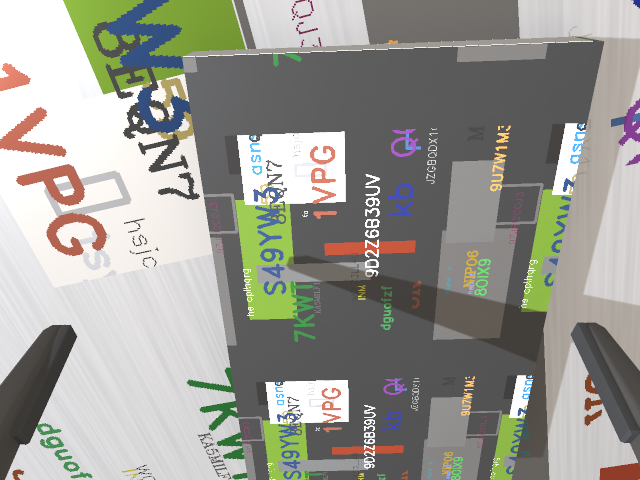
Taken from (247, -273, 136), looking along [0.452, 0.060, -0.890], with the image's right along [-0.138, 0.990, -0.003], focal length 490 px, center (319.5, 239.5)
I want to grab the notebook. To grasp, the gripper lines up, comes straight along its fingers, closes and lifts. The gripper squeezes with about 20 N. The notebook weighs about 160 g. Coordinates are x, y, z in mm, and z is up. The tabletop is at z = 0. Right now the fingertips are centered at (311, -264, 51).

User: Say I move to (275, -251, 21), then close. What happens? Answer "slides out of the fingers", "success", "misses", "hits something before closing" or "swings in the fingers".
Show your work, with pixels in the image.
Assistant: Open fingertips: (174, 134) and (622, 131)
Their height above the table: 21 mm
Way in: clear.
Between the pads: nothing. They close 7 mm short of it.
Answer: misses

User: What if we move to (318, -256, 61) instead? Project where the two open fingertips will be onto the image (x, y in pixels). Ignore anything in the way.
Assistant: (94, 391) and (617, 389)

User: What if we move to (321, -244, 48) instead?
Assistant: (172, 363) and (633, 362)
